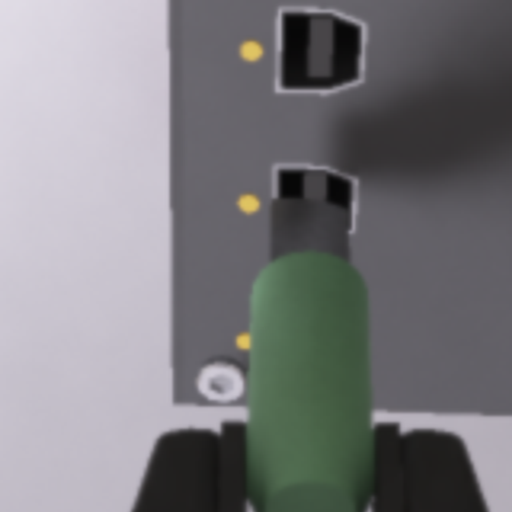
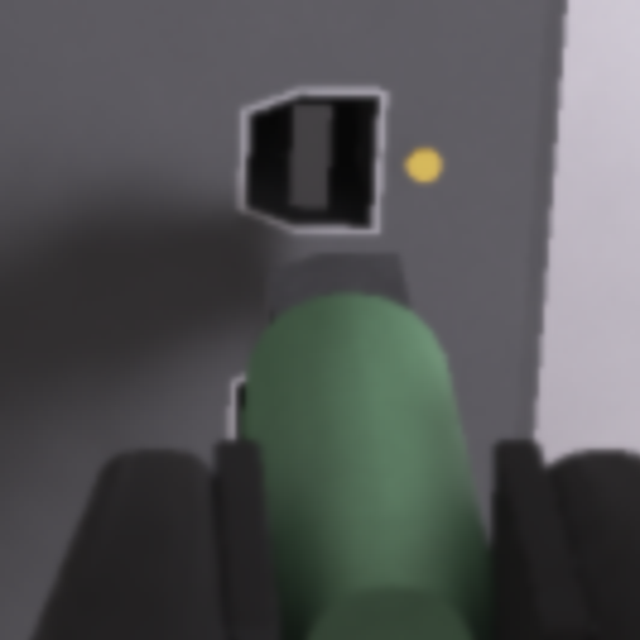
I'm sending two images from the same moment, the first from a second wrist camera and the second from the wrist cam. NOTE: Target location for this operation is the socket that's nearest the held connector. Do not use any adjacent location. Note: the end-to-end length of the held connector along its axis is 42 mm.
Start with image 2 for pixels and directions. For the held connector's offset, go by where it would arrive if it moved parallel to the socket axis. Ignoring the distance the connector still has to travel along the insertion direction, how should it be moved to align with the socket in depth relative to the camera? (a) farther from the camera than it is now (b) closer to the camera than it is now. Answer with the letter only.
b

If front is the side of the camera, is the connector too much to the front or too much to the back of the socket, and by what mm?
Too much to the back, 4.9 mm.

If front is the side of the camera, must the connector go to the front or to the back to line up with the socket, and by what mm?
To the front, 4.9 mm.
